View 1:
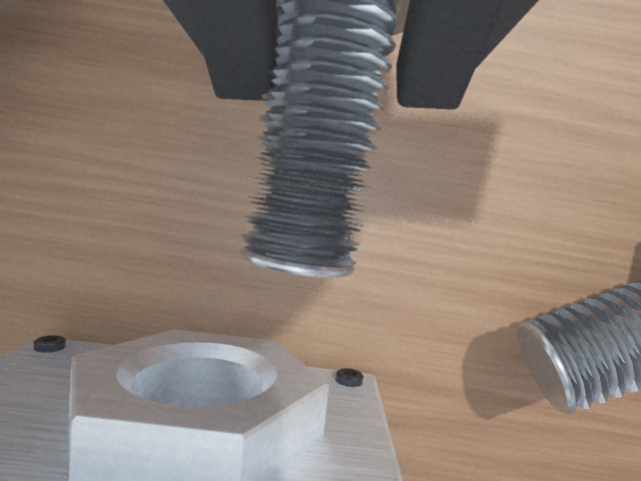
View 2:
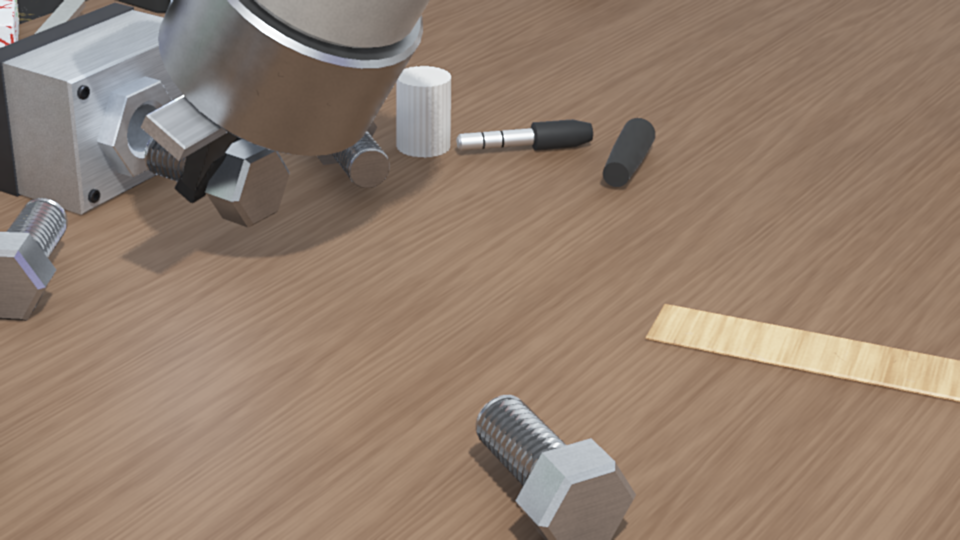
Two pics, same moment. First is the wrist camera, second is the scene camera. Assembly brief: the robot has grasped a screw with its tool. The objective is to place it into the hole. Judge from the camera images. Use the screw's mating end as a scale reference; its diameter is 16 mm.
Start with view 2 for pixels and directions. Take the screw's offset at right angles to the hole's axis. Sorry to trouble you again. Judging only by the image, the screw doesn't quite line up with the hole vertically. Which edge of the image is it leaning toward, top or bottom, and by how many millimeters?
Bottom, 6.3 mm

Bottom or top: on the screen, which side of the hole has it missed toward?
bottom

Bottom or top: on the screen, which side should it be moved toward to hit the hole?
top

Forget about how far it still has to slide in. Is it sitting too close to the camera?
Yes

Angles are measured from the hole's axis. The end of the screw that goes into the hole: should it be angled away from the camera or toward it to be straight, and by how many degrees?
Toward the camera, 3°

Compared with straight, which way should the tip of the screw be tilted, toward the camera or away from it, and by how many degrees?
Toward the camera, 3°

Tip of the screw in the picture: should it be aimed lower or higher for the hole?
lower
